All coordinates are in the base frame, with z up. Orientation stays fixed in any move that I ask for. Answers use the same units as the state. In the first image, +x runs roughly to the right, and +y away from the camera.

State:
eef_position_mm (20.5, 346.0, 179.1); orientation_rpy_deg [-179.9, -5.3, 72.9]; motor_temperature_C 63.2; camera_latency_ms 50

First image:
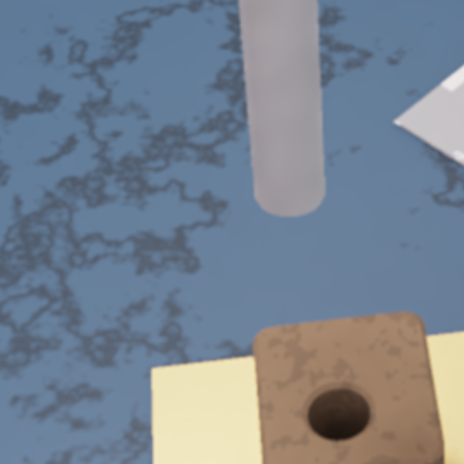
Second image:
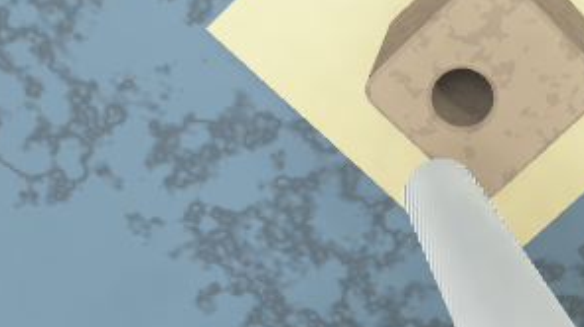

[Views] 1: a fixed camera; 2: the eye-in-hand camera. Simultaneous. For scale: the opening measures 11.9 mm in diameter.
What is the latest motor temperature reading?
63.2 C
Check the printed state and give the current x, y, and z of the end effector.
(20.5, 346.0, 179.1)
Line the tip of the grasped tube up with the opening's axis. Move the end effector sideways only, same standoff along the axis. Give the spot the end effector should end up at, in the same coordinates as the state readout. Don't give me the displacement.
(24.0, 344.4, 179.1)
